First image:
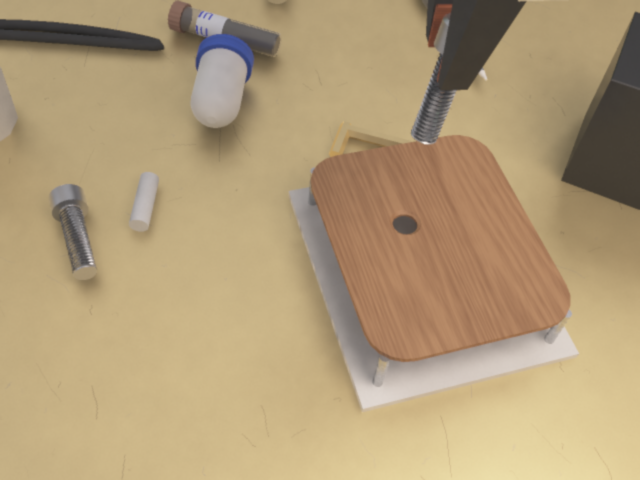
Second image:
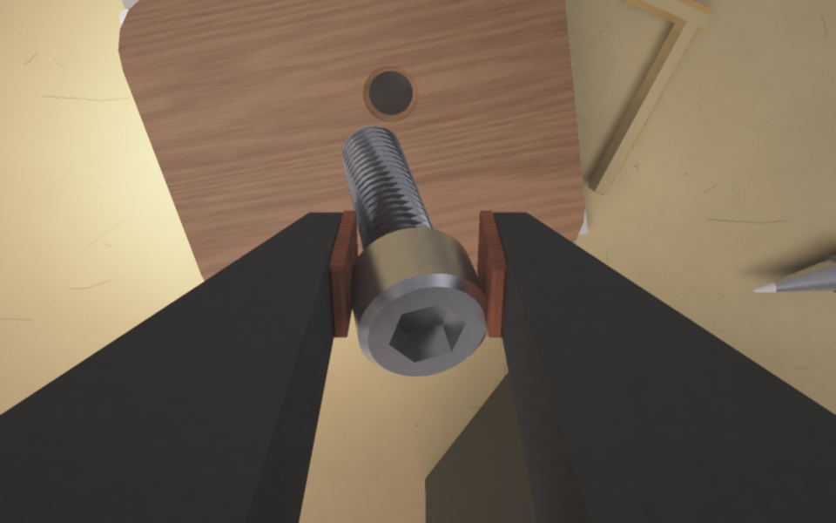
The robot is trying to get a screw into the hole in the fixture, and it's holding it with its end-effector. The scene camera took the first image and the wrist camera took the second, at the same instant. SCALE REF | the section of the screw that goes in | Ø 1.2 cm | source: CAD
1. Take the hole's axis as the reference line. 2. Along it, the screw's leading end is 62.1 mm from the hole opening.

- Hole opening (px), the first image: (405, 222)
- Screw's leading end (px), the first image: (423, 137)
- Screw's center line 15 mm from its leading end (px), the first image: (434, 107)
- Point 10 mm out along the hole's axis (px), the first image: (408, 209)
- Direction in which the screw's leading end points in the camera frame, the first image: [-0.23, 0.73, 0.64]
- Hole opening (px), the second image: (390, 94)
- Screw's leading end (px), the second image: (371, 151)
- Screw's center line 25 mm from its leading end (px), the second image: (392, 220)
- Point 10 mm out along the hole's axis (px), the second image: (389, 102)
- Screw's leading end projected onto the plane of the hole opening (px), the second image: (385, 86)
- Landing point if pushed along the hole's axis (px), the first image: (401, 225)
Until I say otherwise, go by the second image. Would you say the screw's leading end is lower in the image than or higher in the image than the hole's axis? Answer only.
Higher
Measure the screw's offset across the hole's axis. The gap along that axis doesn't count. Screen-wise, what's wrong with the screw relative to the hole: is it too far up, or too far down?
It's too far up on the screen.
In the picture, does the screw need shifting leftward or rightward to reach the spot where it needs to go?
It needs shifting rightward.
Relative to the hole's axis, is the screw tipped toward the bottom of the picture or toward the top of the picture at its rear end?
Down
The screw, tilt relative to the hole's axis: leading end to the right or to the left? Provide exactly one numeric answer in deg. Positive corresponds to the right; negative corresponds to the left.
-11
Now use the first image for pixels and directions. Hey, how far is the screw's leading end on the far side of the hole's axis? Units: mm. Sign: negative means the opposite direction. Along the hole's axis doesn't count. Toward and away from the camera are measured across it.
-2.2
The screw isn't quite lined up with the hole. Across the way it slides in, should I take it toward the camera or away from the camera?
away
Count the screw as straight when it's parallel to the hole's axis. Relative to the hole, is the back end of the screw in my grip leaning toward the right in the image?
Yes
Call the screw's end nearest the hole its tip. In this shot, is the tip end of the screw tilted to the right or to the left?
It's tilted to the left.
